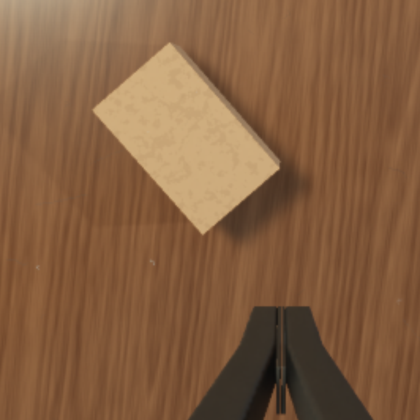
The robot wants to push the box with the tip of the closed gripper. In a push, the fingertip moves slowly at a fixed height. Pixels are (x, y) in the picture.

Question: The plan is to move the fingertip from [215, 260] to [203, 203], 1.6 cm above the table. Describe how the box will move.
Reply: It slides along with almost no turn.

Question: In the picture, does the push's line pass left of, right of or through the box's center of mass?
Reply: Through it

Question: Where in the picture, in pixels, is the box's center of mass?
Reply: [190, 136]

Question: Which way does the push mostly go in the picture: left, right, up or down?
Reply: up
